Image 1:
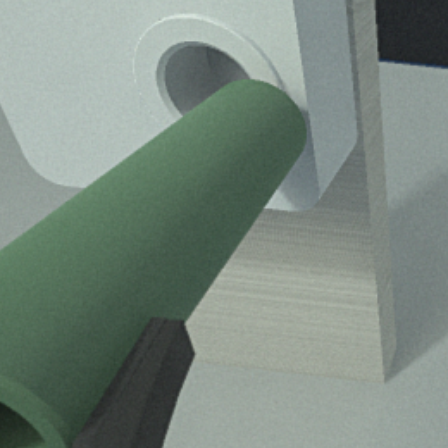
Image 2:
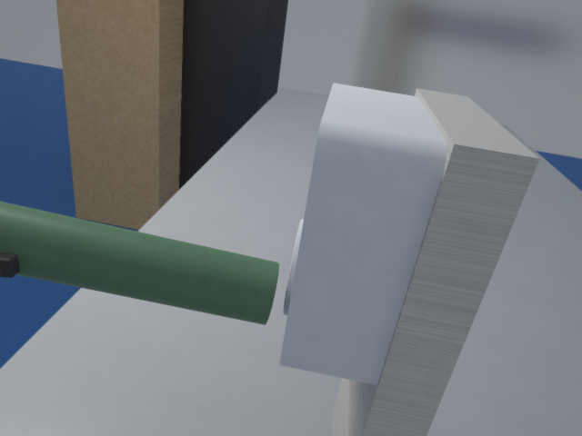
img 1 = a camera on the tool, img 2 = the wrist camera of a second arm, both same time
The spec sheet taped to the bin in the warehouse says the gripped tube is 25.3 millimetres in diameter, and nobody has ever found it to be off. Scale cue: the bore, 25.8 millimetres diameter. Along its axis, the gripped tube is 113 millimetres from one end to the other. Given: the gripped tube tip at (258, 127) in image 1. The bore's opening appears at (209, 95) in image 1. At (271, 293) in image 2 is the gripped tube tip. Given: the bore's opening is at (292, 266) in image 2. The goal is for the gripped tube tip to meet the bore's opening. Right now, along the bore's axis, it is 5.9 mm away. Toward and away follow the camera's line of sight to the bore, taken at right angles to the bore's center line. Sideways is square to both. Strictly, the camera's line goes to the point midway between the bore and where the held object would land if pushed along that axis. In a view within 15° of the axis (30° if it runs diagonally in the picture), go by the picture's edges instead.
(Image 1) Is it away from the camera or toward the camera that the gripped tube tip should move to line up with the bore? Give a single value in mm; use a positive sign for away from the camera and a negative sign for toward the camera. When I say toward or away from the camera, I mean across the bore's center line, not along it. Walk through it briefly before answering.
Image 1: tip at (258, 127), bore at (209, 95)
Image 2: tip at (271, 293), bore at (292, 266)
Let g be the gap along the axis, d the offset away from image 1's camera, and s the offset downward in image 1
s ≈ 13.4 mm
In image 1 it looks -3.7 mm out along the axis: 0.6 g + 0.8 d - 0.05 s = -3.7
In image 2 it looks 6.2 mm out along the axis: 1.0 g - 0.04 d + 0.01 s = 6.2
Solving: g = 5.7 mm, d = -8.1 mm
So: +8.1
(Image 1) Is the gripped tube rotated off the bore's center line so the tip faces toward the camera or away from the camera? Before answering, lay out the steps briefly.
If it were straight, the gripped tube would be seen about 36° from end-on
It's seen about 26° from end-on
Its tail end leans 36 - 26 = 10° toward the camera, so its tip points away from the camera
So: Away
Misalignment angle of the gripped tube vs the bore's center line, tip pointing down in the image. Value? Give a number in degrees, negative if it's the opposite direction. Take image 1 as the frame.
0
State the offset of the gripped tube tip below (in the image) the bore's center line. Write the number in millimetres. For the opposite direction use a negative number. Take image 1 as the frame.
+13.4
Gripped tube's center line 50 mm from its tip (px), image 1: (182, 205)
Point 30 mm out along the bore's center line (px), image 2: (224, 253)
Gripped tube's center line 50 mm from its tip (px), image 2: (146, 266)
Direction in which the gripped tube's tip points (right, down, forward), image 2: [0.97, 0.22, 0.11]
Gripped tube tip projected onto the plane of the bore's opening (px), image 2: (285, 296)
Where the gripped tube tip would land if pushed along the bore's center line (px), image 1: (267, 118)
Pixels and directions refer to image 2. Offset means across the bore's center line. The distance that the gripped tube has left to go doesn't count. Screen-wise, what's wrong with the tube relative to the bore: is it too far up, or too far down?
It's too far down on the screen.
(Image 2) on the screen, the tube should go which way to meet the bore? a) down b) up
b
